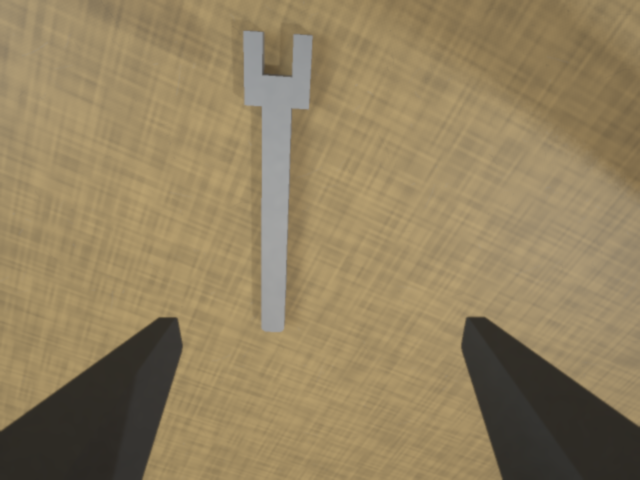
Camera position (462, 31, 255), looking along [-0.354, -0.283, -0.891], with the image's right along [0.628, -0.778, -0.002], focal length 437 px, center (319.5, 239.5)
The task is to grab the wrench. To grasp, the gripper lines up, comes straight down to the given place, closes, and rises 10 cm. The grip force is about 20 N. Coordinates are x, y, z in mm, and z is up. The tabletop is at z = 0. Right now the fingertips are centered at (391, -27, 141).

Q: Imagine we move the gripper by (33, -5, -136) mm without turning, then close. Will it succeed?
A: No.

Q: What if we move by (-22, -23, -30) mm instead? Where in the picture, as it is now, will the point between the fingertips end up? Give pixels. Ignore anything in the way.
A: (330, 345)

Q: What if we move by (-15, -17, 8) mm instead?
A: (332, 399)

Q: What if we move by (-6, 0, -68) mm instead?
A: (313, 248)

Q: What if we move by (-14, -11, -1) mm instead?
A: (321, 372)
